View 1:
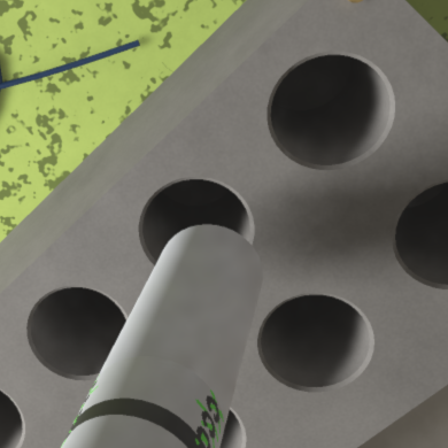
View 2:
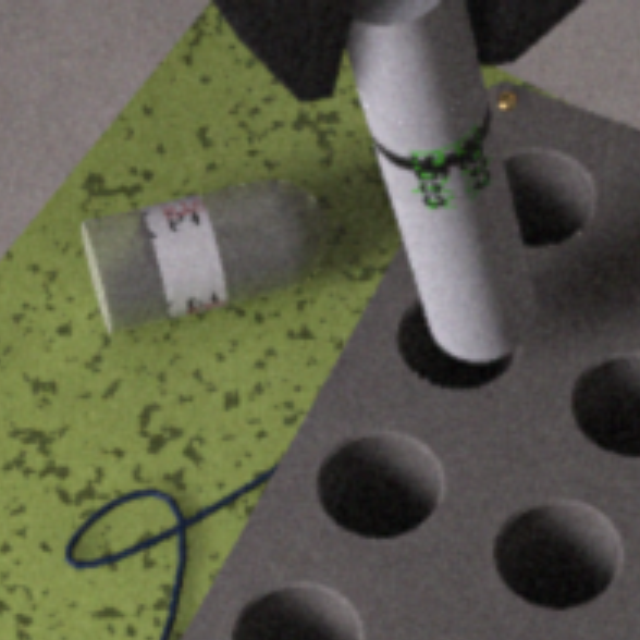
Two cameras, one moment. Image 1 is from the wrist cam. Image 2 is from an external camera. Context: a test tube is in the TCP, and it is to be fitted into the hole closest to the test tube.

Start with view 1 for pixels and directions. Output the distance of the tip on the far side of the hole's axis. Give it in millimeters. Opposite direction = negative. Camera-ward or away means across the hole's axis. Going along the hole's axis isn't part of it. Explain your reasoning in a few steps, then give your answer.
View 1: tip at (211, 269), hole at (195, 230)
View 2: tip at (483, 314), hole at (459, 337)
Let g be the gap along the axis, d the offset away from view 1's camera, and s the offset to the right in view 1
s ≈ 3.2 mm
In view 1 it looks 8.7 mm out along the axis: 0.36 g + 0.93 d - 0.02 s = 8.7
In view 2 it looks 4.7 mm out along the axis: 0.57 g - 0.75 d + 0.34 s = 4.7
Solving: g = 12.4 mm, d = 4.6 mm
=> 4.6

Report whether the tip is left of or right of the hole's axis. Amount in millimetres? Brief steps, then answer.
Tip at (211, 269), hole at (195, 230)
Gap along the axis ≈ 12.4 mm
Pushed straight in, it lands at (210, 248)
Its miss has a component of 13.8 px right
Scale that way ≈ 4.38 px/mm
Offset = 13.8 / 4.38 = 3.2 mm
=> Right, 3.2 mm

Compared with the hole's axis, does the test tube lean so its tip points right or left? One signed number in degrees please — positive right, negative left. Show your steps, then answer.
Tip at (211, 269)
50 mm back along its center line: (165, 388)
If it were straight, that would be at (216, 385)
The difference has a component of 51.7 px left
At about 5.9 px/mm, that's 51.7 / 5.9 = 8.8 mm
Its rear end leans asin(8.8 / 50) = 10° that way, so its tip points right
=> 10

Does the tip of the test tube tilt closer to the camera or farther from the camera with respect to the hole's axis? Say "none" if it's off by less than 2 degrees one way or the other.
none
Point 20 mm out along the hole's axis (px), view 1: (196, 264)
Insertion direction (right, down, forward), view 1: [0.19, -0.33, 0.92]
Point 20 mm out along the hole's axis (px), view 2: (460, 280)
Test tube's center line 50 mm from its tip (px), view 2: (447, 182)
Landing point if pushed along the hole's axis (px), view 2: (482, 349)
